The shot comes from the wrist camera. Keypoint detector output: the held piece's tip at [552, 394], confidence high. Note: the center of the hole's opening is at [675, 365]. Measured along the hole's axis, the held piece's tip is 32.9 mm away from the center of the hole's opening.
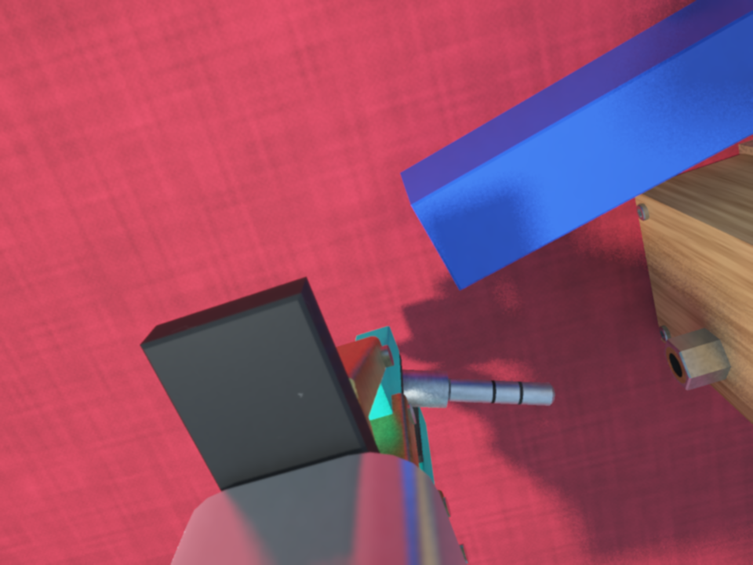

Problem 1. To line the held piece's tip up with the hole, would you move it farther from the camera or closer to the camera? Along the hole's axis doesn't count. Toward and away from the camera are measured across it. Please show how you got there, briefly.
Tip at [552, 394], hole at [675, 365]
Gap along the axis ≈ 32.9 mm
Pushed straight in, it lands at [668, 359]
Its miss has a component of 4.7 px farther from the camera
Scale that way ≈ 1.22 px/mm
Offset = 4.7 / 1.22 = 3.9 mm
=> Closer
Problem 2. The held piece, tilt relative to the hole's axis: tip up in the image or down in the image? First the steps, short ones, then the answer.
Tip at [552, 394]
30 mm back along its center line: [446, 389]
If it were straight, that would be at [450, 425]
The difference has a component of 34.5 px up in the image
At about 3.62 px/mm, that's 34.5 / 3.62 = 9.5 mm
Its tail end leans asin(9.5 / 30) = 18° that way, so its tip points down in the image
=> Down
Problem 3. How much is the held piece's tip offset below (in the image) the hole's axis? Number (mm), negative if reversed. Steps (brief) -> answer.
Tip at [552, 394], hole at [675, 365]
Gap along the axis ≈ 32.9 mm
Pushed straight in, it lands at [668, 359]
Its miss has a component of 7.8 px up in the image
Scale that way ≈ 3.84 px/mm
Offset = 7.8 / 3.84 = 2.0 mm
=> -2.0
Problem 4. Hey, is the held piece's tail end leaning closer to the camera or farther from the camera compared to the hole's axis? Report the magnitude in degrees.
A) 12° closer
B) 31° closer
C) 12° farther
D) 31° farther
A
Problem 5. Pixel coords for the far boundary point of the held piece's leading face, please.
[549, 394]
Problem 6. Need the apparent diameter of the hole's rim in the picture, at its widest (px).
27 px
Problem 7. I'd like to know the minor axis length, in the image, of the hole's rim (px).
8 px
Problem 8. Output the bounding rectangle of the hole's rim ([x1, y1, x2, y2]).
[669, 352, 682, 377]
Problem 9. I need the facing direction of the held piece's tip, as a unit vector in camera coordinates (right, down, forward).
[1.00, 0.05, 0.01]
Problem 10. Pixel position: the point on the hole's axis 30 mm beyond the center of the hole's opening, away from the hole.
[566, 397]
